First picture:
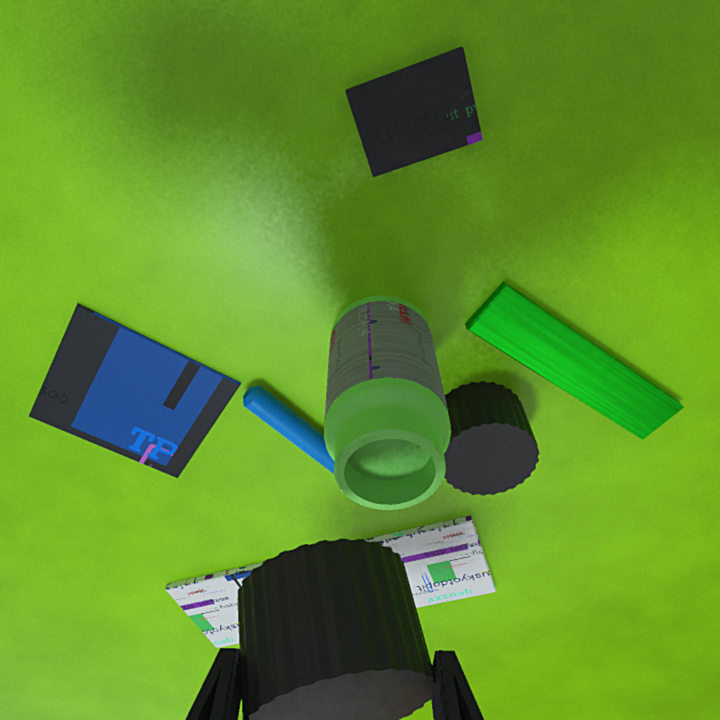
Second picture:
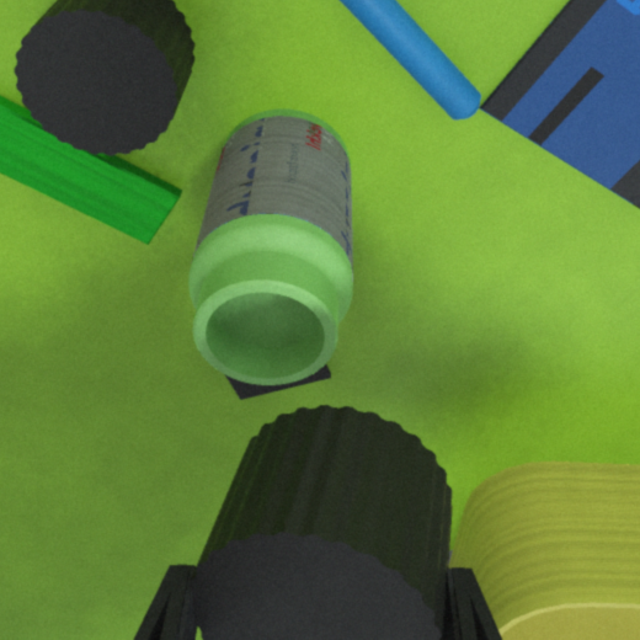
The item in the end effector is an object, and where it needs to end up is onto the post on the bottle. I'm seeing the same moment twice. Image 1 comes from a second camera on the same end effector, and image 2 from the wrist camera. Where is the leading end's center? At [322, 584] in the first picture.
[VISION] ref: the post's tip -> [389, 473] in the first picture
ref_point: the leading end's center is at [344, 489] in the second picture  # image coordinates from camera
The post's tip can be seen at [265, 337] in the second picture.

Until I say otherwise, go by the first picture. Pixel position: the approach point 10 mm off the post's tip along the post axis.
[392, 503]

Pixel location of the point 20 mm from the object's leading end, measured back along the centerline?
[339, 690]

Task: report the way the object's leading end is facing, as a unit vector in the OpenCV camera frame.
[-0.20, -0.66, 0.72]

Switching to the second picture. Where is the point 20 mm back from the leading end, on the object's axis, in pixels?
[317, 604]

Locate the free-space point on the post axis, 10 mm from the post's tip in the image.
[260, 376]

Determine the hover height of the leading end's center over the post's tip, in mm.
33 mm

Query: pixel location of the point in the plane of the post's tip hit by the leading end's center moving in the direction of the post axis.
[344, 341]

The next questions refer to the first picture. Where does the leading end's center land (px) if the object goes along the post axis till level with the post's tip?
[328, 469]

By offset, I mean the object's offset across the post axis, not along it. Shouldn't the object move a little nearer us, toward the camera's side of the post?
No

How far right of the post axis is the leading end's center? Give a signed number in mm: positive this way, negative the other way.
-15

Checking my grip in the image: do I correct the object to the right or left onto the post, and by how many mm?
Right, 15 mm

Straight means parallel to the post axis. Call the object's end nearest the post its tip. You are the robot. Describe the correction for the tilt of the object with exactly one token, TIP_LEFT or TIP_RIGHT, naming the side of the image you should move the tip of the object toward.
TIP_RIGHT

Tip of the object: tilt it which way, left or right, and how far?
11° to the right

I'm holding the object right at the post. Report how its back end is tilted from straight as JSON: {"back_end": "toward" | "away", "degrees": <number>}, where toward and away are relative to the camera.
{"back_end": "away", "degrees": 9}
